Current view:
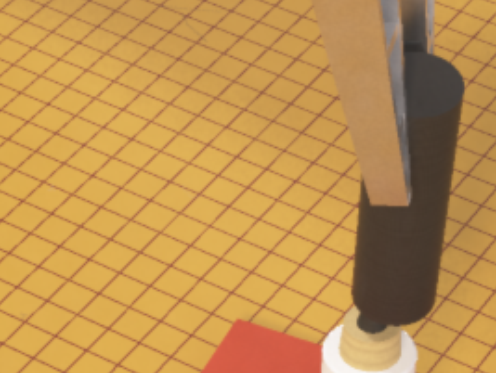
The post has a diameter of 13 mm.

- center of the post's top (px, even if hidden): (373, 304)
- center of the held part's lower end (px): (393, 294)
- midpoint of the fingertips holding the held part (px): (403, 164)
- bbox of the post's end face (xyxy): [363, 297, 383, 310]
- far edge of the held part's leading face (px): (396, 263)
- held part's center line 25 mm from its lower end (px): (403, 208)
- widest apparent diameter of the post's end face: 19 px
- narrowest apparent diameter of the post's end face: 13 px
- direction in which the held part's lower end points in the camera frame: [-0.04, 0.59, 0.81]
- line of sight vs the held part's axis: 42 degrees
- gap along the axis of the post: 0.17 cm
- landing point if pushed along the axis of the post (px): (392, 301)

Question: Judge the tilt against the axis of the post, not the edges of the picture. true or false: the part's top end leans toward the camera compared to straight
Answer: true

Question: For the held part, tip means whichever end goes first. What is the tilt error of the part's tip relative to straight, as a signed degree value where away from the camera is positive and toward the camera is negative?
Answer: +6°

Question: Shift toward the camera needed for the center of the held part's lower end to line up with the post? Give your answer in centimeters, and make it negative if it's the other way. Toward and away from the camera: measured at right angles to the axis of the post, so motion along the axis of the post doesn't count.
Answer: 0.13

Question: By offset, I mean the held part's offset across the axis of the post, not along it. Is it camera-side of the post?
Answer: No.
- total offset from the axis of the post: 0.41 cm
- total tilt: 6 degrees
